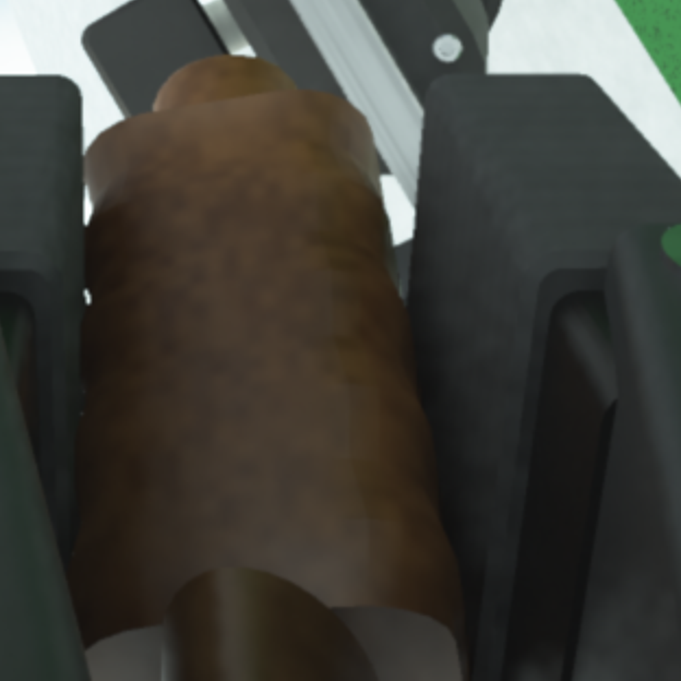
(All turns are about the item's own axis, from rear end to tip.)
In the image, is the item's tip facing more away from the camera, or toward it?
away

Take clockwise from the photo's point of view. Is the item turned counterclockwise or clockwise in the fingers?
counterclockwise

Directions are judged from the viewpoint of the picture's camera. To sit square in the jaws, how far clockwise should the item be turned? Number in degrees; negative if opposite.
13.4
